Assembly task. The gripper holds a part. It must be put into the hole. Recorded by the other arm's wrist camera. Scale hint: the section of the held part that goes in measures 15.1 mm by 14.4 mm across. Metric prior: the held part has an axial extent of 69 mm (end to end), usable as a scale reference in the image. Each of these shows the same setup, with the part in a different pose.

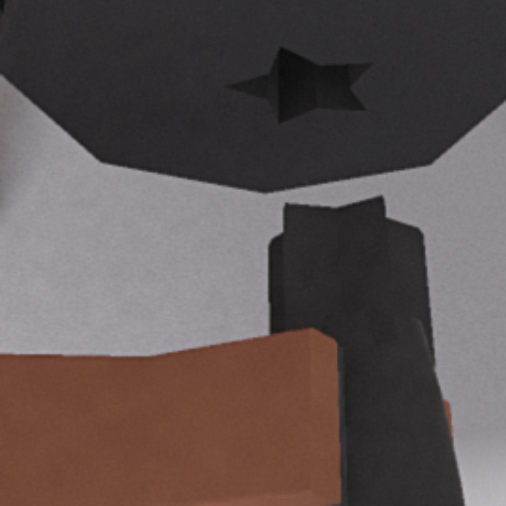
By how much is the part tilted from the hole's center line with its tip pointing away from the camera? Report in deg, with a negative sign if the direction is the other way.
-2
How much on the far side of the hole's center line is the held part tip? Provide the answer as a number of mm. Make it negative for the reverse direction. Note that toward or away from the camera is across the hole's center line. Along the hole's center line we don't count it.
-1.5
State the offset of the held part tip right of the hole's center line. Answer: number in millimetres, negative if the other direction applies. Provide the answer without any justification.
3.3
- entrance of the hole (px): (304, 87)

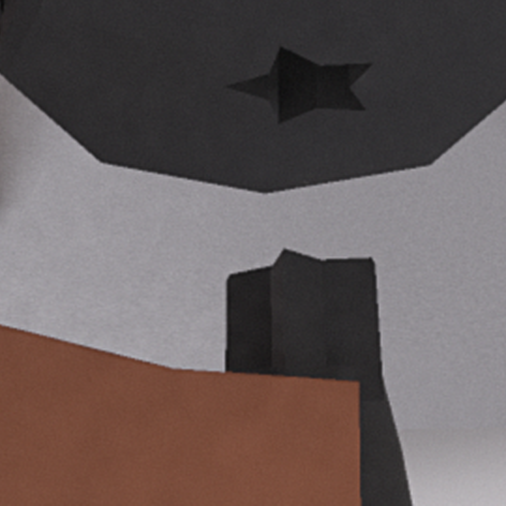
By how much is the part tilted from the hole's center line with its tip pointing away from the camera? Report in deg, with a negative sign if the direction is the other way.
-3
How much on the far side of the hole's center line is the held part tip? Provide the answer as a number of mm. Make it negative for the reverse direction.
5.6
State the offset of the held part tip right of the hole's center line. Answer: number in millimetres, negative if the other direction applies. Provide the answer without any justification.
-0.1
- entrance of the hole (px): (304, 87)

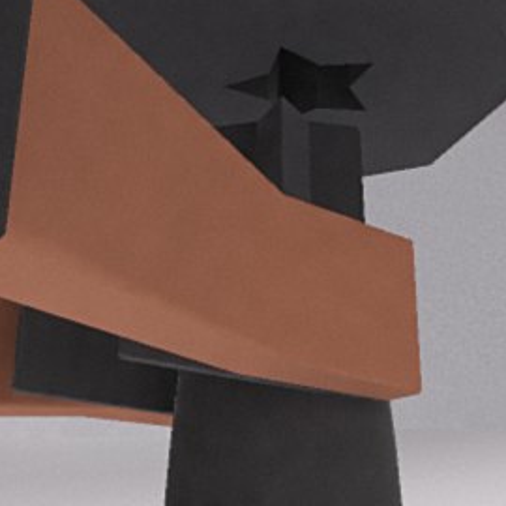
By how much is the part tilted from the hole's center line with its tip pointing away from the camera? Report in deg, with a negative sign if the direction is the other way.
6
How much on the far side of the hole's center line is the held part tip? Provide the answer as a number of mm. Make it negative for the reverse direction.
-1.0
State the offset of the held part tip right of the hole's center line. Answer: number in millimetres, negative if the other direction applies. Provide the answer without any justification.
-2.2
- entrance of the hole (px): (304, 87)

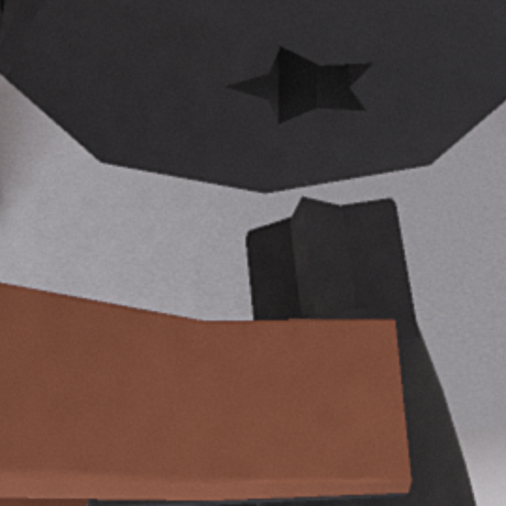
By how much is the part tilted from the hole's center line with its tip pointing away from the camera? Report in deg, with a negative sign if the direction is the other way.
-3
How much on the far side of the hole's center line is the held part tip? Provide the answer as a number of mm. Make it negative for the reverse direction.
0.1
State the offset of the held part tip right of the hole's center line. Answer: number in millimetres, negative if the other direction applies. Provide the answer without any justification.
1.9
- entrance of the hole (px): (304, 87)

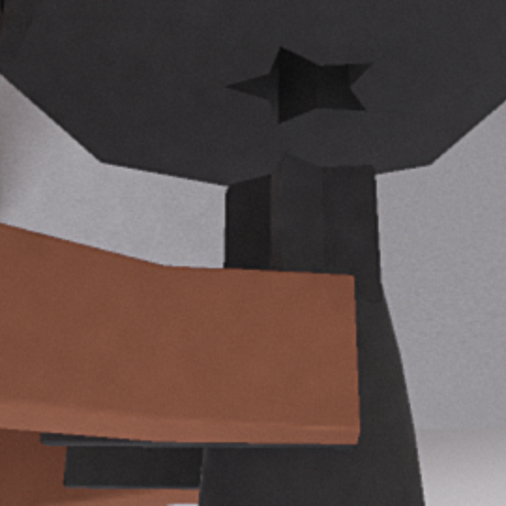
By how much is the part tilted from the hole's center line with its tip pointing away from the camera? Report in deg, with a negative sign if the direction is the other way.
0
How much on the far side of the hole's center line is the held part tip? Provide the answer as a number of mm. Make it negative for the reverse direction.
0.0
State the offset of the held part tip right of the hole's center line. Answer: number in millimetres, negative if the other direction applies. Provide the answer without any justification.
0.0
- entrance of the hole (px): (304, 87)

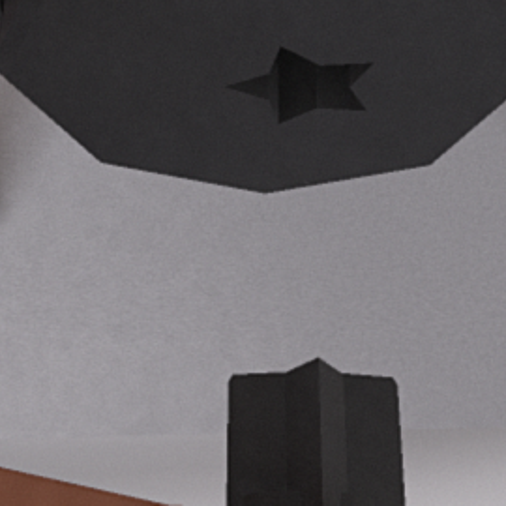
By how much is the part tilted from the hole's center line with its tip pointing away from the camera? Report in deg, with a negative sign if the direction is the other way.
0
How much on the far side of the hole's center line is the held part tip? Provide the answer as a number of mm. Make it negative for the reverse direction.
2.1
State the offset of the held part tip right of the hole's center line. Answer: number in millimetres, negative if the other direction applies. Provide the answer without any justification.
0.1
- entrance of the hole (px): (304, 87)
